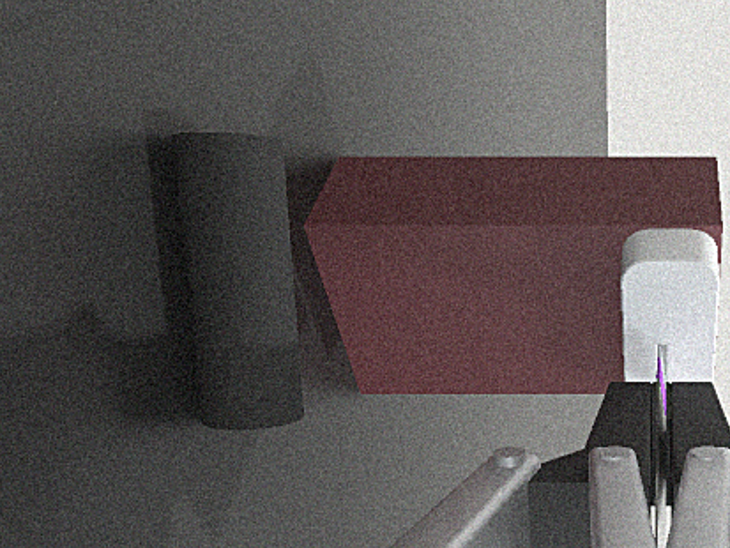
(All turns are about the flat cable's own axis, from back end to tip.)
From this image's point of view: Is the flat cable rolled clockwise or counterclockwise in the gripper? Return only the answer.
Counterclockwise

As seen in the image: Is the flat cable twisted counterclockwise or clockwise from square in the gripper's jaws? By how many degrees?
Counterclockwise, 6.3 degrees

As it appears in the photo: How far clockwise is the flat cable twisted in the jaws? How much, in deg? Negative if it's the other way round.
-6.3
